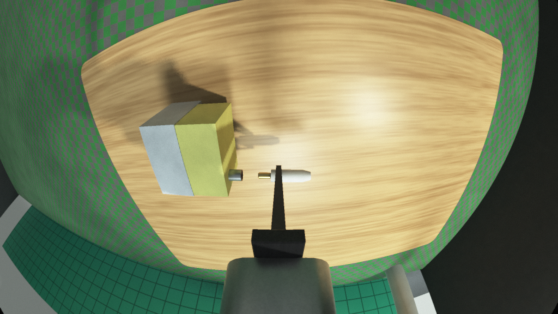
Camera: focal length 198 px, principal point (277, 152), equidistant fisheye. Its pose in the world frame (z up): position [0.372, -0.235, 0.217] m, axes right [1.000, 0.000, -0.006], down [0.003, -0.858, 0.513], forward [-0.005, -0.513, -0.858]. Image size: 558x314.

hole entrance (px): (242, 175)
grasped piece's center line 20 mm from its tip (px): (281, 175)
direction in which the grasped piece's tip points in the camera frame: [-1.00, -0.01, 0.00]
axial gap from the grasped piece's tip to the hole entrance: 0.014 m
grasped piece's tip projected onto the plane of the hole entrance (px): (241, 175)
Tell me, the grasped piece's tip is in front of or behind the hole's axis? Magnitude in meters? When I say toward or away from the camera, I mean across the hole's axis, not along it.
Hard to tell from this view: somewhere between 0.014 m in front and 0.006 m behind. I'd look again from closer, or from another side.
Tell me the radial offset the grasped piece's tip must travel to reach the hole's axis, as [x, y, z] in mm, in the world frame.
[0.0, -1.2, -1.5]
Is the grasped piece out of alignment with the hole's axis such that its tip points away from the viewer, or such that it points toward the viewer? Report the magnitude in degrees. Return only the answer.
0 degrees
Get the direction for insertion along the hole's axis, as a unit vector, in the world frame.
[-1.00, 0.00, 0.00]
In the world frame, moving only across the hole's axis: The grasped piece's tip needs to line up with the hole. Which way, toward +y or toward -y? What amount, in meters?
0.001 m -y
